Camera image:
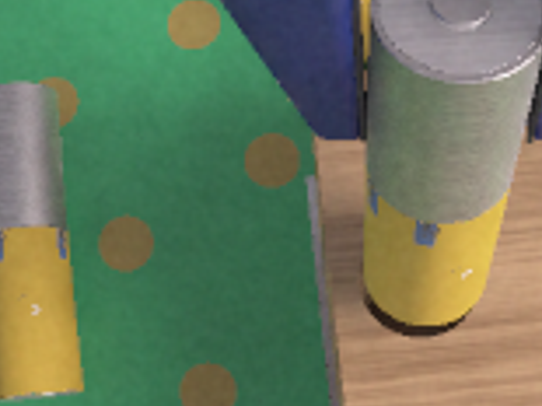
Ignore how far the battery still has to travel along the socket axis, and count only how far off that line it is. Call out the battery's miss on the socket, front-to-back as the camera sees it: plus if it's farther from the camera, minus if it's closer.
-1.1 mm

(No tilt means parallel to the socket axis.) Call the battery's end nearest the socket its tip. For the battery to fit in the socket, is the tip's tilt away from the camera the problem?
No
